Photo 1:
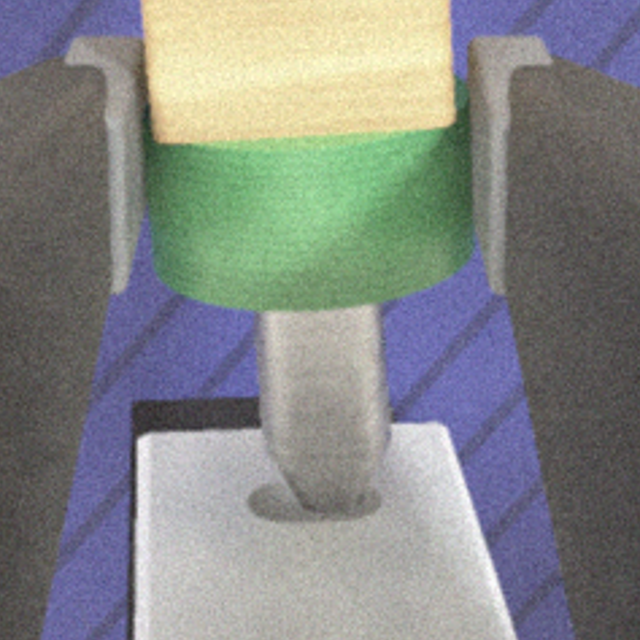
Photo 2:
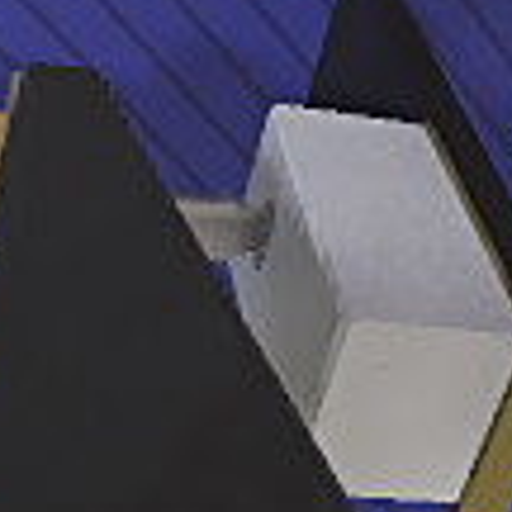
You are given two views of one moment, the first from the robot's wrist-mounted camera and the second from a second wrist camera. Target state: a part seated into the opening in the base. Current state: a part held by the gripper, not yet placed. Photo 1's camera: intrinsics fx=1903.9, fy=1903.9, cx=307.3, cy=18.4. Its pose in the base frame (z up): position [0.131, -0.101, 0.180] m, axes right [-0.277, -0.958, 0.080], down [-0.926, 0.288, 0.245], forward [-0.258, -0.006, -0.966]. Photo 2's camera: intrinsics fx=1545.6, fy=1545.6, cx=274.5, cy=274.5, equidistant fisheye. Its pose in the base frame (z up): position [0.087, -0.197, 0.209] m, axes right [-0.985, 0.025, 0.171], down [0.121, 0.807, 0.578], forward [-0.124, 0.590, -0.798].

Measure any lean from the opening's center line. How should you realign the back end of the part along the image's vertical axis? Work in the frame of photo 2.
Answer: Tilt it up
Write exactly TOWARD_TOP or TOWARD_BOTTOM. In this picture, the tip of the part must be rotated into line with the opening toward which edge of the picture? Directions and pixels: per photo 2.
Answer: TOWARD_BOTTOM
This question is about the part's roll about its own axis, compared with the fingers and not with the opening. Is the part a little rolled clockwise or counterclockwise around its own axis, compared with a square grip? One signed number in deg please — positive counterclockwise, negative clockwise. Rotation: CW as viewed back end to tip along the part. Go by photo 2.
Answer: 0
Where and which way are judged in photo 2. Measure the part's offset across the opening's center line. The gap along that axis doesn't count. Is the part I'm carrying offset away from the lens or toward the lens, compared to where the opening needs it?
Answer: It's offset toward the lens.
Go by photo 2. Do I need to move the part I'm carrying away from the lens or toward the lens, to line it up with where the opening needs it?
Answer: I need to move it away from the lens.
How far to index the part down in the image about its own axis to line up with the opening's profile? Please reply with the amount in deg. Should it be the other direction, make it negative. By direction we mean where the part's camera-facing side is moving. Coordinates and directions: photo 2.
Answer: -5
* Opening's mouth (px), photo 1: (314, 500)
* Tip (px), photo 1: (331, 503)
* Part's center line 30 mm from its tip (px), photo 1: (303, 90)
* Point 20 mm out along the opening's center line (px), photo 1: (314, 231)
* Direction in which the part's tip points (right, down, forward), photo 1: [0.06, 0.97, 0.25]
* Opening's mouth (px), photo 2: (263, 233)
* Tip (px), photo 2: (265, 230)
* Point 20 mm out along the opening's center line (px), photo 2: (98, 213)
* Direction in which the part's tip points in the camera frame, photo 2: [0.97, 0.06, 0.25]
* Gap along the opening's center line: 0.0 cm
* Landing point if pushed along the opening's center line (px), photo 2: (267, 230)
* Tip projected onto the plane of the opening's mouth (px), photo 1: (331, 507)
